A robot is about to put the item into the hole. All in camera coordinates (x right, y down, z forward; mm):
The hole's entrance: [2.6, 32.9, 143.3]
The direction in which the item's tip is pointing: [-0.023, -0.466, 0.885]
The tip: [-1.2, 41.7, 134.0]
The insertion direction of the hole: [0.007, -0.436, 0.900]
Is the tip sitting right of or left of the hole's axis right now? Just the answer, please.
left

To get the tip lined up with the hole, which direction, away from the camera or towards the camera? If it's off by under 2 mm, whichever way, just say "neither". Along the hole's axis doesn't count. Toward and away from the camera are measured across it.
towards

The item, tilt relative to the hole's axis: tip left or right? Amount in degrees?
2 degrees left

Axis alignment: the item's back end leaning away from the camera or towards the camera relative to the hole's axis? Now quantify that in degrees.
2 degrees away
